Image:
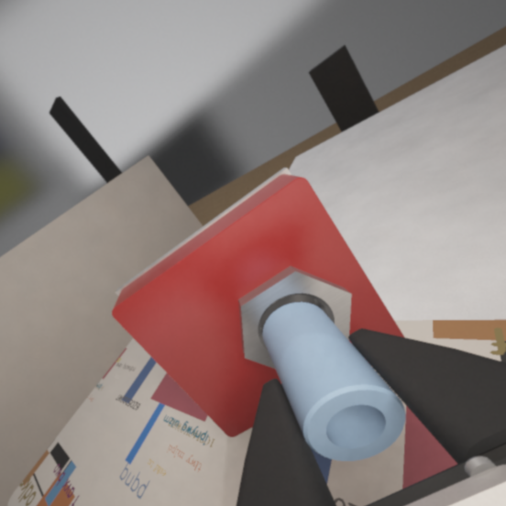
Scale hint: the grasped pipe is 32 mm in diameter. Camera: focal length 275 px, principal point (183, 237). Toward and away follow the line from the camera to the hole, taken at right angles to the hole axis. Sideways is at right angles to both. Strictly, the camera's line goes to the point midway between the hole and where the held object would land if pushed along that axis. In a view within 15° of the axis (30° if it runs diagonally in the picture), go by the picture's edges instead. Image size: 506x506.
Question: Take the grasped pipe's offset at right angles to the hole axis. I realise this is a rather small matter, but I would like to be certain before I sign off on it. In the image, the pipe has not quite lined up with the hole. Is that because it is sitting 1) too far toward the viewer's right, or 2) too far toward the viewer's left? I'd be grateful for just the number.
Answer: 2
